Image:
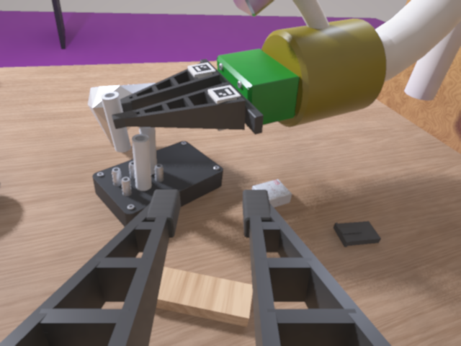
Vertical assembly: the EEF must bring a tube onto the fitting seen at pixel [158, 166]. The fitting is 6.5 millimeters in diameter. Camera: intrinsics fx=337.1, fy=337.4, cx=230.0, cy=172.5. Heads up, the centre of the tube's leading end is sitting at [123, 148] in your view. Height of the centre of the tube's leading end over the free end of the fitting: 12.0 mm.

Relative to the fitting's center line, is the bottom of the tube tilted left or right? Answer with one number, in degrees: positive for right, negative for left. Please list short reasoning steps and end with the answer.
Bottom at [123, 148]
30 mm back along its center line: [113, 111]
If it were straight, that would be at [119, 110]
The difference has a component of 5.5 px left
At about 1.58 px/mm, that's 5.5 / 1.58 = 3.5 mm
Its top leans asin(3.5 / 30) = 7° that way, so its bottom points right
Answer: 7
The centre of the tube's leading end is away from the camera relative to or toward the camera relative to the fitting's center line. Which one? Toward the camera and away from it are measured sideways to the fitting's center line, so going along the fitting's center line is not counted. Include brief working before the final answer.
Bottom at [123, 148], fitting at [158, 166]
Gap along the axis ≈ 12.0 mm
Pushed straight on, it lands at [124, 161]
Its miss has a component of 6.2 px away from the camera
Scale that way ≈ 0.79 px/mm
Offset = 6.2 / 0.79 = 7.8 mm
Answer: Away
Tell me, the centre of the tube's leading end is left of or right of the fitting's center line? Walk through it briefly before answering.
Bottom at [123, 148], fitting at [158, 166]
Gap along the axis ≈ 12.0 mm
Pushed straight on, it lands at [124, 161]
Its miss has a component of 33.8 px left
Scale that way ≈ 1.39 px/mm
Offset = 33.8 / 1.39 = 24.3 mm
Answer: Left
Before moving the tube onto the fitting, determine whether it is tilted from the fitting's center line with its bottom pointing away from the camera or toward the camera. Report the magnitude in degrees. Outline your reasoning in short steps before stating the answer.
If it were straight, the tube would be seen about 57° from end-on
It's seen about 57° from end-on
Its top leans 57 - 57 = 0°
Answer: 0°
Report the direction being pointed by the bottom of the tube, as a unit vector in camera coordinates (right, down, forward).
[0.01, 0.77, 0.64]
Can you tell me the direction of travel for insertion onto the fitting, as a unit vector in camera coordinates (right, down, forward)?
[-0.10, 0.79, 0.60]
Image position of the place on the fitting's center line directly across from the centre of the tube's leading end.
[158, 152]
